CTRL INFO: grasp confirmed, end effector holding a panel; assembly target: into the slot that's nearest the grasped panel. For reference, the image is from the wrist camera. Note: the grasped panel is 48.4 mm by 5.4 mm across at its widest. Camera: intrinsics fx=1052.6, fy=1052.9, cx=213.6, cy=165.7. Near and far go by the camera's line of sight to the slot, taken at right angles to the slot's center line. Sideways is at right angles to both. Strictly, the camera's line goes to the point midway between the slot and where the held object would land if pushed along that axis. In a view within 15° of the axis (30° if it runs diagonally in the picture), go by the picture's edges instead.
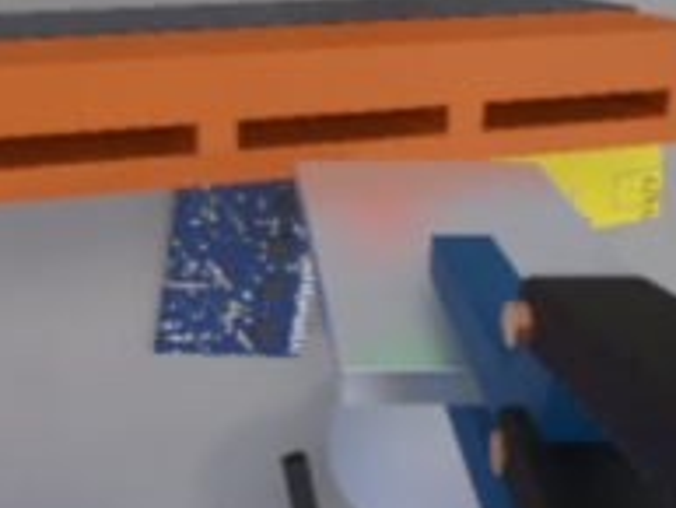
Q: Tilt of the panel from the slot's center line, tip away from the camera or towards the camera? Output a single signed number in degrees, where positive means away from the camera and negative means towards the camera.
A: 11
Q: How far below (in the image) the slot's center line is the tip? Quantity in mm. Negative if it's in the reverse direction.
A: 0.8
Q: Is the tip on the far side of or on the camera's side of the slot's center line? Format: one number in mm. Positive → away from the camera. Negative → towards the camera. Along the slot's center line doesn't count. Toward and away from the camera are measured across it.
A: 7.1
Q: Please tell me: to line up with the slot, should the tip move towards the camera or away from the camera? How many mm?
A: towards, 7.1 mm
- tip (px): x=413, y=172
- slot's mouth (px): x=346, y=128
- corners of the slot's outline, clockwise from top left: x=237, y=121, x=449, y=105, x=448, y=134, x=237, y=151
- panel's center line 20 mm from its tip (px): x=433, y=209
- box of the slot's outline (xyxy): [237, 105, 449, 151]
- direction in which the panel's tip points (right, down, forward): [0.00, -0.33, 0.94]
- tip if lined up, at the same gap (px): x=389, y=153
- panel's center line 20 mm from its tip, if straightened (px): x=461, y=201
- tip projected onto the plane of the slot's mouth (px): x=369, y=145
